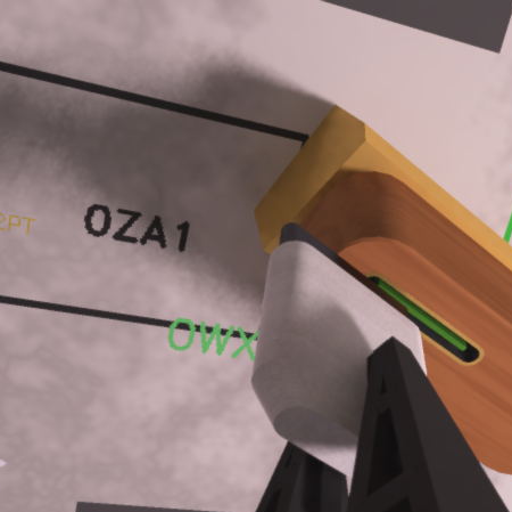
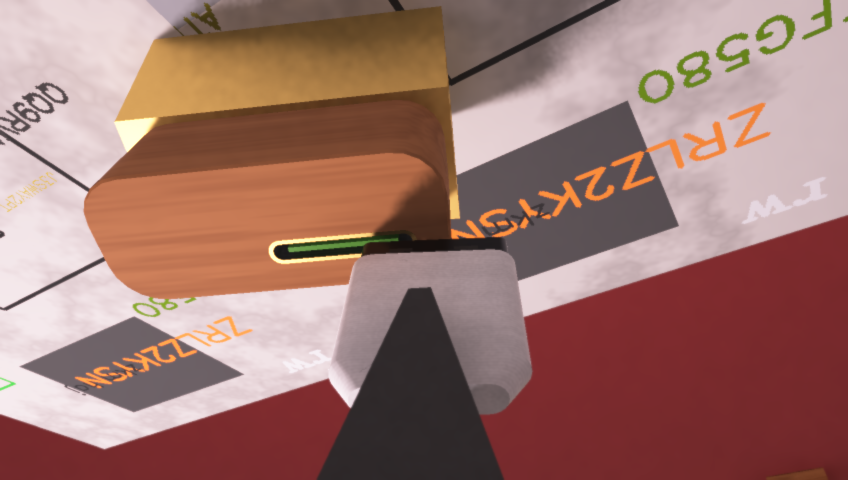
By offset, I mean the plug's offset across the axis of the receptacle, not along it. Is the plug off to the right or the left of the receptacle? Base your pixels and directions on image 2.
It's off to the right.
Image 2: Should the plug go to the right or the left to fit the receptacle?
It should go to the left.
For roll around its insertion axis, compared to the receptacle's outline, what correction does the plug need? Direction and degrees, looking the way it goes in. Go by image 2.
Counterclockwise 2.2°
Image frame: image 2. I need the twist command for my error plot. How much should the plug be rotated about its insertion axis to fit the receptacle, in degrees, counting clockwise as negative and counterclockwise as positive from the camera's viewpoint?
2.2°
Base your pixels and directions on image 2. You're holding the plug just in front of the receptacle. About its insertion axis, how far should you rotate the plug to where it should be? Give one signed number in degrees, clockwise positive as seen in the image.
-2.2°
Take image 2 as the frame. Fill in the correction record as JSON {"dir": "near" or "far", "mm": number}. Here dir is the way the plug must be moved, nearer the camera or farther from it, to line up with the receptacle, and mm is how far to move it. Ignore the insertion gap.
{"dir": "far", "mm": 5.1}
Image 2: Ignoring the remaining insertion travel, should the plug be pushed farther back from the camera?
Yes.
